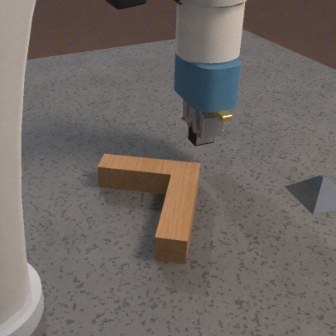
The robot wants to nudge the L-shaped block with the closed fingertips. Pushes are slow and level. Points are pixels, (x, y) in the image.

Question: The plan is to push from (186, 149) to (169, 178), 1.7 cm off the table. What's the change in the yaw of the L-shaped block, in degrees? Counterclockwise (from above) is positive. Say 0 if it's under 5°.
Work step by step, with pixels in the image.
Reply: In the image, it goes mostly down.
The center of mass is at (162, 193).
The push's line passes through the center of mass.
Pushing down, through the center of mass, slides it with almost no turn.
Answer: 0
